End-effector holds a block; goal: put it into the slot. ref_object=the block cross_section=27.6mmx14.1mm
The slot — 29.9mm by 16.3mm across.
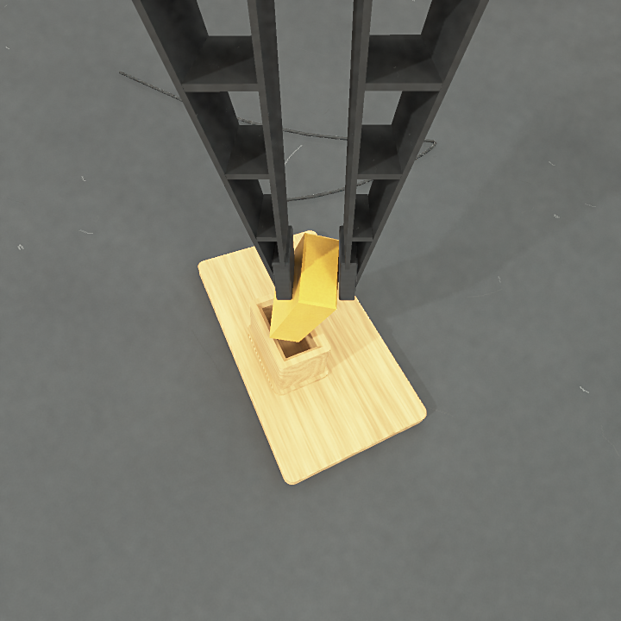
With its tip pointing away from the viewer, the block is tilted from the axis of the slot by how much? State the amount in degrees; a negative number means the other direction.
14
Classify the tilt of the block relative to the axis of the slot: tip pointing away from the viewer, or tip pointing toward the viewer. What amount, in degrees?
away, 14 degrees
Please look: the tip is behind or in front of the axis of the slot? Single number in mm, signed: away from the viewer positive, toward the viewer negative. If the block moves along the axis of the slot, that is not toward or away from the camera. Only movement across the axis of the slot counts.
4.0
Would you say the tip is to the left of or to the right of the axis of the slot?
left
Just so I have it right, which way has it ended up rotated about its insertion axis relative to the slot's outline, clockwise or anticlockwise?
Clockwise
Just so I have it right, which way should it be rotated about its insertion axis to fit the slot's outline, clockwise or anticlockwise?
Anticlockwise
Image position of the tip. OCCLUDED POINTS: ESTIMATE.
[286, 312]
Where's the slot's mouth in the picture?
[289, 324]
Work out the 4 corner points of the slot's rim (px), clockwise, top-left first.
[261, 306], [292, 295], [317, 344], [286, 356]
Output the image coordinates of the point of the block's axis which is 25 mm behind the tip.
[300, 295]
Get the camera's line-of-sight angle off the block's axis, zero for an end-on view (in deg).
22 degrees
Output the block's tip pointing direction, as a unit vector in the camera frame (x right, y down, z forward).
[-0.30, 0.30, 0.91]
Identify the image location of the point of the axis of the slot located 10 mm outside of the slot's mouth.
[290, 313]
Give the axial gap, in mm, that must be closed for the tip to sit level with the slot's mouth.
4.5 mm
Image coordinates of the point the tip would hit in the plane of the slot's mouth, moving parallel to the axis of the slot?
[286, 317]
